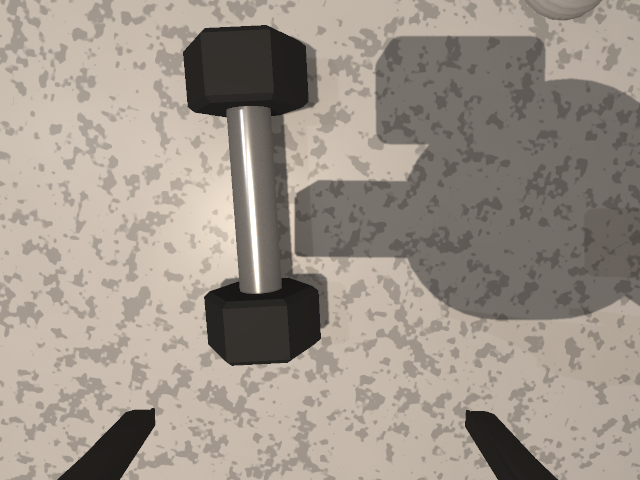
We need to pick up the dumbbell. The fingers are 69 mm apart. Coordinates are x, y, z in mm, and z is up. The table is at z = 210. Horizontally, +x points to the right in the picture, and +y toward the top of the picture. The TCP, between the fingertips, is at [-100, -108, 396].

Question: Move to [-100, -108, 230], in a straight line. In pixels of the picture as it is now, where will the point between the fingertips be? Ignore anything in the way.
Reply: [312, 270]

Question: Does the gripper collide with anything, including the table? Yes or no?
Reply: Yes

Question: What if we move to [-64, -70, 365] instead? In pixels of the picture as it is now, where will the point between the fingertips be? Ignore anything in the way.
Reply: [439, 234]

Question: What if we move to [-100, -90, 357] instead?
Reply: [311, 294]

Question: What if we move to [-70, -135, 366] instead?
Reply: [412, 450]

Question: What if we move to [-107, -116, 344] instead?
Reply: [293, 360]

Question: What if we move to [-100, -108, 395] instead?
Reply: [311, 416]

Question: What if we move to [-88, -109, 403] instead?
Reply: [368, 439]

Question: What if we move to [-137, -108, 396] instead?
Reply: [147, 418]
